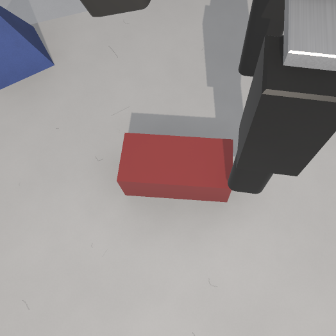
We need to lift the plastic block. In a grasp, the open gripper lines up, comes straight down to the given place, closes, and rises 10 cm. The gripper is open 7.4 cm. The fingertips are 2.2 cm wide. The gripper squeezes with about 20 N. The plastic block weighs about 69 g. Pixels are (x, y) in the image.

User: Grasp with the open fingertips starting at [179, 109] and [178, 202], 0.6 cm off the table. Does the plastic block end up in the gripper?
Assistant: Yes.
